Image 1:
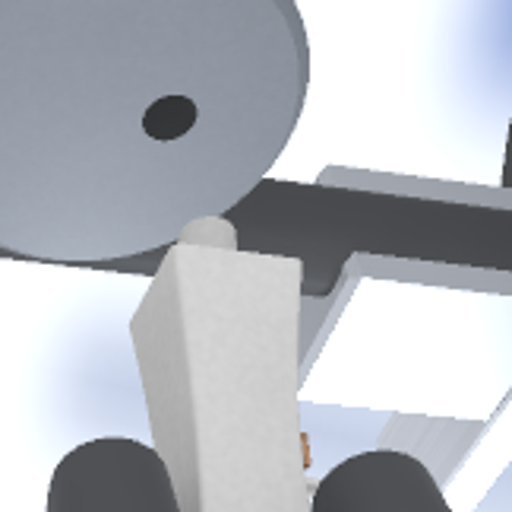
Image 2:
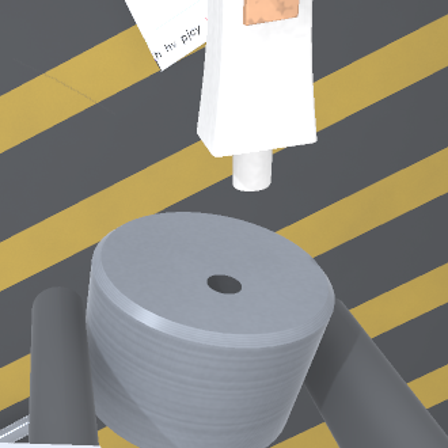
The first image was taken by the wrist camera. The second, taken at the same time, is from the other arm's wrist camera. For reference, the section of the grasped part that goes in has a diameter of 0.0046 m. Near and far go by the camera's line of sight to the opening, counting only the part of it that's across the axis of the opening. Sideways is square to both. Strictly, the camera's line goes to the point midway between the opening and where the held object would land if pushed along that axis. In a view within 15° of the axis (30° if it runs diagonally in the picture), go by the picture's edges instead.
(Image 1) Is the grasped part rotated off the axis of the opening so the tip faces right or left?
right
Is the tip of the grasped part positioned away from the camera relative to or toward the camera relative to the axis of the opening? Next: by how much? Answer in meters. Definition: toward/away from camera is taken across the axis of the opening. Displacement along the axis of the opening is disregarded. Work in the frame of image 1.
0.0000 m
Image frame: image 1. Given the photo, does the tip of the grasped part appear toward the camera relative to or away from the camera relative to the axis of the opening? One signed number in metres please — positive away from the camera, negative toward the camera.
0.0000
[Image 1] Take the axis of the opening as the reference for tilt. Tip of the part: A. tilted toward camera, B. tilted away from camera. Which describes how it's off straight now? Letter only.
A
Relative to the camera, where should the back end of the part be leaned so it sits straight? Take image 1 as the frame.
Toward the camera
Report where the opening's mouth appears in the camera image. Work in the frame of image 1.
(169, 118)
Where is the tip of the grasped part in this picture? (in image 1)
(206, 233)
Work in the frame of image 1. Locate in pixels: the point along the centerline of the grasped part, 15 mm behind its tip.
(220, 387)
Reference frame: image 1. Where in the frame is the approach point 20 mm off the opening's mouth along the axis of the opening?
(218, 270)
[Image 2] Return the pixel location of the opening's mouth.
(224, 284)
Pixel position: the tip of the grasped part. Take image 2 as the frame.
(251, 184)
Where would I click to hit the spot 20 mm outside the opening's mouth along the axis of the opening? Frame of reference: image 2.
(260, 151)
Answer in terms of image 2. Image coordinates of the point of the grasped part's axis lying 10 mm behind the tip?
(254, 105)
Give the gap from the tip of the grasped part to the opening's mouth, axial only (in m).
0.0156
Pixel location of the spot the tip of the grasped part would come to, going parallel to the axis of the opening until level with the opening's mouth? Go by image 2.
(224, 284)
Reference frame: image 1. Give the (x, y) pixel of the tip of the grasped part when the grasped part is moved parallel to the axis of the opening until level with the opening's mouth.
(169, 118)
